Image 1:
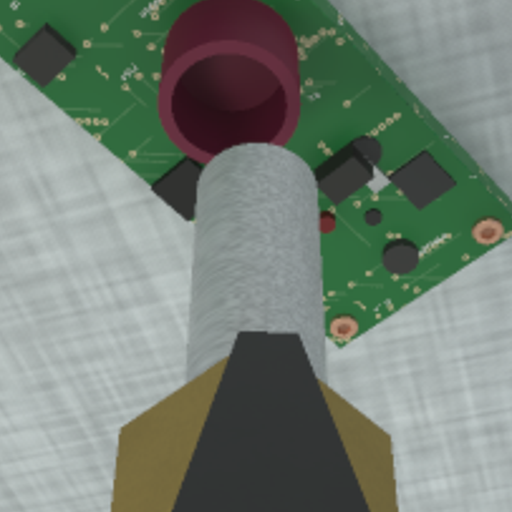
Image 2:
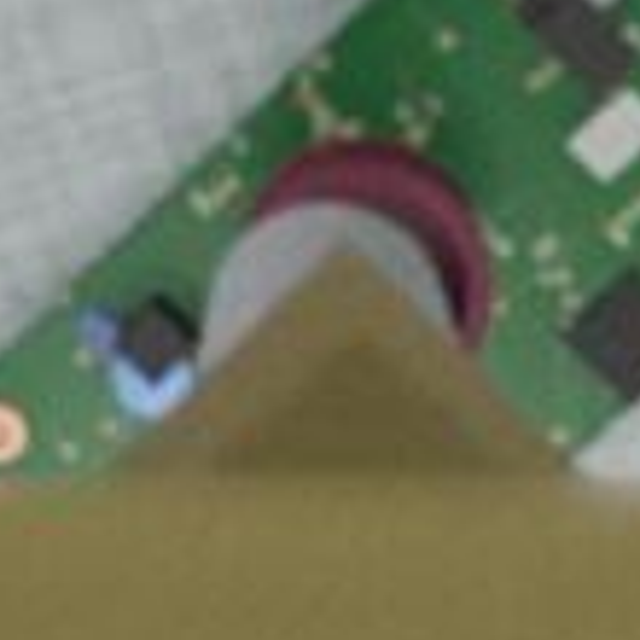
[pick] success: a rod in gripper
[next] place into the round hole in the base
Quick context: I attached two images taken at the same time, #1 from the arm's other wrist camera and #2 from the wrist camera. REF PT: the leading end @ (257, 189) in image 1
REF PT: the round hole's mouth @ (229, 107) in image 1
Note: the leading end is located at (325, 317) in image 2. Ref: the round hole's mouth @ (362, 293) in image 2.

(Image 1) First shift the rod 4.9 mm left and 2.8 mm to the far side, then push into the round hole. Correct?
Not yet. Tilt the rod's back end 2° to the near side, pivoting on its leading end. Then make that move, and slide it straight in.
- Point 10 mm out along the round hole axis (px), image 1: (228, 137)
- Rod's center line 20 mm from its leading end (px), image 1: (256, 272)
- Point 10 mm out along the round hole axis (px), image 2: (361, 318)
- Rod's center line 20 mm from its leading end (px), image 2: (331, 387)
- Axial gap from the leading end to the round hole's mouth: 29.4 mm
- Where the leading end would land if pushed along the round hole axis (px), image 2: (332, 241)
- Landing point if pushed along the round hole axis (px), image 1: (257, 93)
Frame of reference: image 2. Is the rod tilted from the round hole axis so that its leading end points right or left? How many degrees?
2° left
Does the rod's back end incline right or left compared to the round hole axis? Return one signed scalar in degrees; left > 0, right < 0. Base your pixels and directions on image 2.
-2
